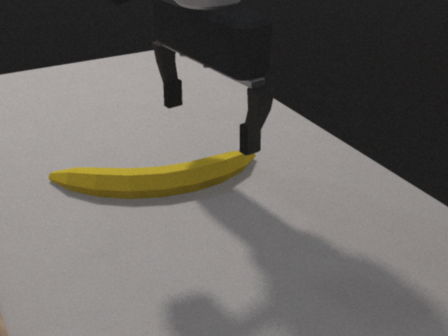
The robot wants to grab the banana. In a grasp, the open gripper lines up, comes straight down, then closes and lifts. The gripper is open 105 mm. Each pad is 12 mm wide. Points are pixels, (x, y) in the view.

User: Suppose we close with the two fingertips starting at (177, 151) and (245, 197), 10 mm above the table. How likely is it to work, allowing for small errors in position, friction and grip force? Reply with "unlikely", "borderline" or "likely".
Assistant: borderline
